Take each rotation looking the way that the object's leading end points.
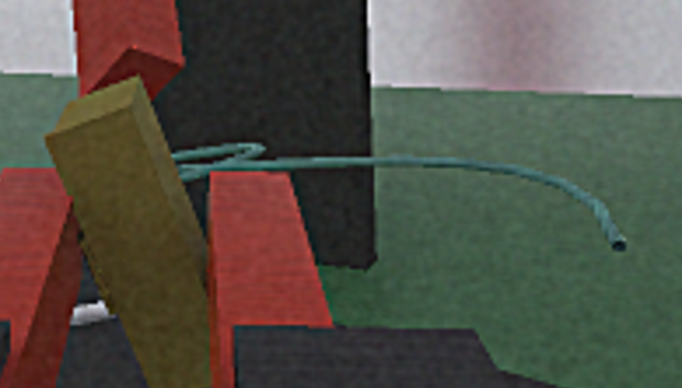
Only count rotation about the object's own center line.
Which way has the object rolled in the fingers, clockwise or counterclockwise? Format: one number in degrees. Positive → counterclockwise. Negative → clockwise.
22
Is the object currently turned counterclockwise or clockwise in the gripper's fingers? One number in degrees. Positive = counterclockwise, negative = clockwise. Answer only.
22
